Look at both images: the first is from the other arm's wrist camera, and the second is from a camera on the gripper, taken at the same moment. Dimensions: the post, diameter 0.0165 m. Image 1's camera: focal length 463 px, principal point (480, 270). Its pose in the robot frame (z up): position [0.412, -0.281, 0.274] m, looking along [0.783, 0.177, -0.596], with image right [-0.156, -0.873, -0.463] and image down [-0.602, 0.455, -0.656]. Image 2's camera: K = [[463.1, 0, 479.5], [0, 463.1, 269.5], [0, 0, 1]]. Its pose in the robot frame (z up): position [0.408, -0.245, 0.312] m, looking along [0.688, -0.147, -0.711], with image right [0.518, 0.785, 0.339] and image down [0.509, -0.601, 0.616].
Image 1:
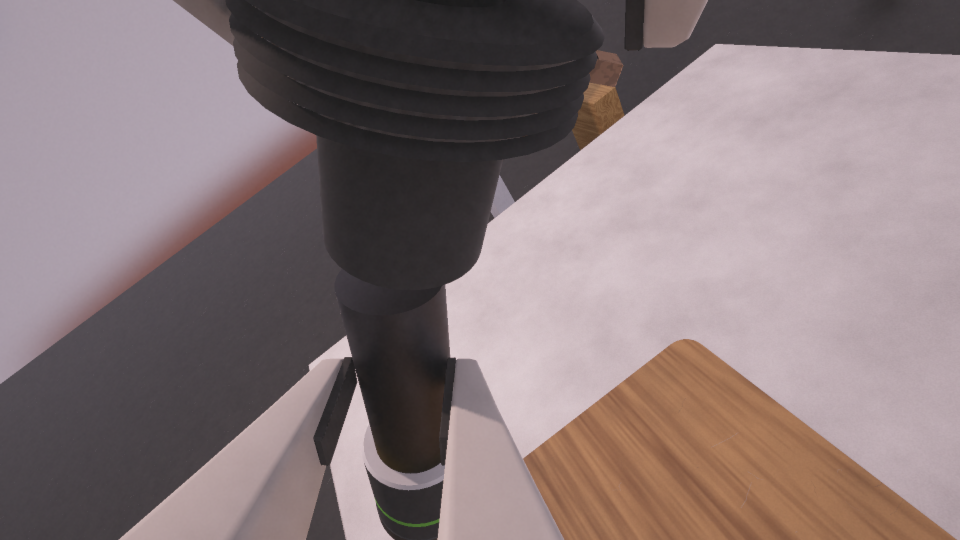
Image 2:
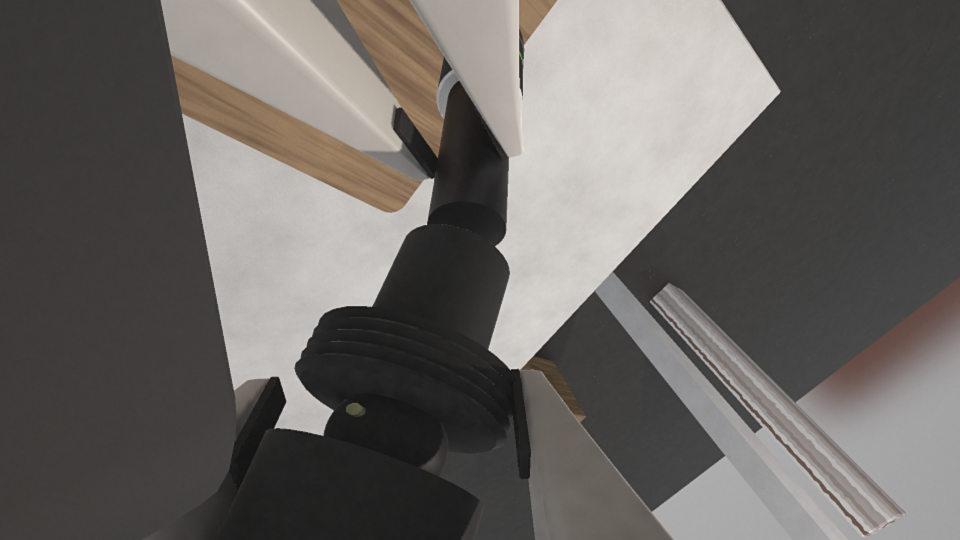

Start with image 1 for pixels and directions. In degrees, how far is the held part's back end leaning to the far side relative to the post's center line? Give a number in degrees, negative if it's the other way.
-8
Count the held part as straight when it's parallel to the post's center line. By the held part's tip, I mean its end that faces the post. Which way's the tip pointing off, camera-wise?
Away from the camera.
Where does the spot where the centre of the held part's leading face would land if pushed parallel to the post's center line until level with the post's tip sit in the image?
(409, 269)
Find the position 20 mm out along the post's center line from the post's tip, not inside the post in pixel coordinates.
(370, 152)
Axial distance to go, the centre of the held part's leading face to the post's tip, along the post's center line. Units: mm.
6.4 mm
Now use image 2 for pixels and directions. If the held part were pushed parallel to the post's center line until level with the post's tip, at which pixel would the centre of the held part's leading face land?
(458, 236)
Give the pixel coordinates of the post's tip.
(466, 228)
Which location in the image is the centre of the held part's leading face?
(456, 261)
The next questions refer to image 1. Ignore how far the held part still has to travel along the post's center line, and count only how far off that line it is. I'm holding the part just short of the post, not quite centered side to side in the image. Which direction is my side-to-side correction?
Leftward.
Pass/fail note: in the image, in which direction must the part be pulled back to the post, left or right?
Left
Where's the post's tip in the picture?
(390, 277)
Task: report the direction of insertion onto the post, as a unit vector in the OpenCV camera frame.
[0.01, 0.79, 0.61]
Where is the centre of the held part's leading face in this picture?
(405, 235)
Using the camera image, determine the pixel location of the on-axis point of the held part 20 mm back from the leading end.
(416, 103)
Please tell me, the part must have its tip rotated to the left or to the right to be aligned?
To the right.
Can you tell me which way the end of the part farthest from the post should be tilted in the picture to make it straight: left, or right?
Left
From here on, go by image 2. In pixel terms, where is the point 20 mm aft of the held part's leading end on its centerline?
(423, 347)
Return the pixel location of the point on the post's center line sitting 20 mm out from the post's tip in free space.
(458, 313)
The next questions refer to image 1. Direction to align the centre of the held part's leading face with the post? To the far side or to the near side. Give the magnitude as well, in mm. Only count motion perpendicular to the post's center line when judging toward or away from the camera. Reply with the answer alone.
Near side, 1.3 mm
